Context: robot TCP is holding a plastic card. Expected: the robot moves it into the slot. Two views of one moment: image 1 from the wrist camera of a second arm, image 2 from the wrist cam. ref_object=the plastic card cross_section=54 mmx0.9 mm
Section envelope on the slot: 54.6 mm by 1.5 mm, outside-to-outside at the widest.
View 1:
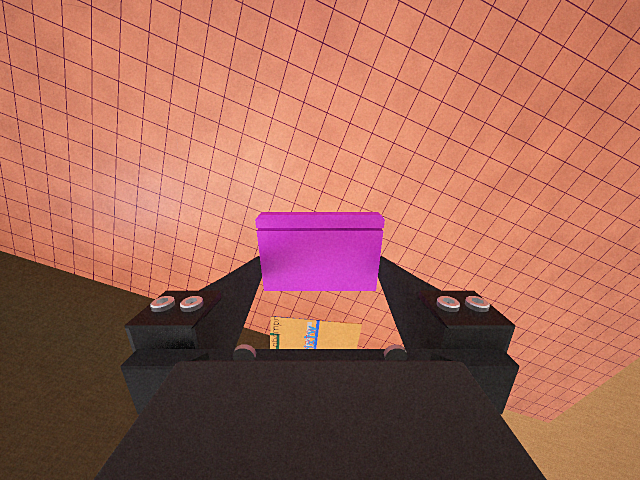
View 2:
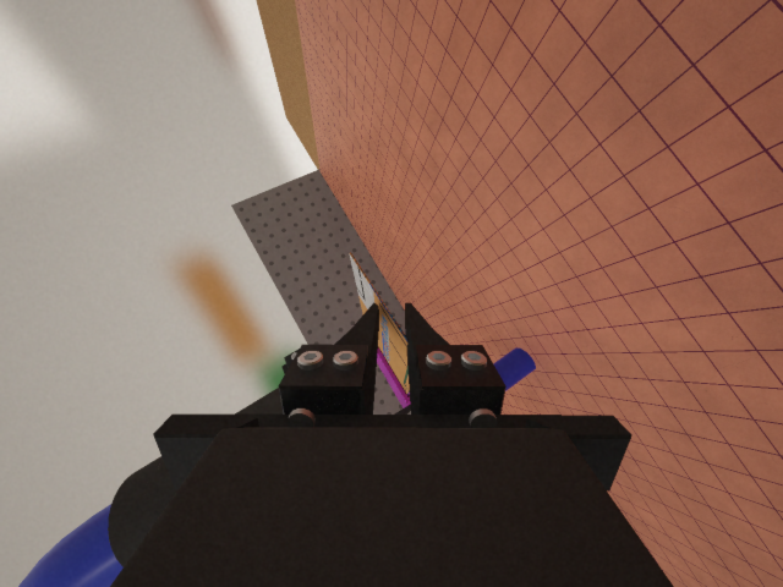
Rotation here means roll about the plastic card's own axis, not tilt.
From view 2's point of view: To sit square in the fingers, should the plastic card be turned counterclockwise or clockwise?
clockwise
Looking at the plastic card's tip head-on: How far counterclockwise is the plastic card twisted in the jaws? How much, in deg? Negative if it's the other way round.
-31
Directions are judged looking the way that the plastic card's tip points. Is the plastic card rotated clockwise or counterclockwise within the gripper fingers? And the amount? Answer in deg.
counterclockwise, 31 degrees
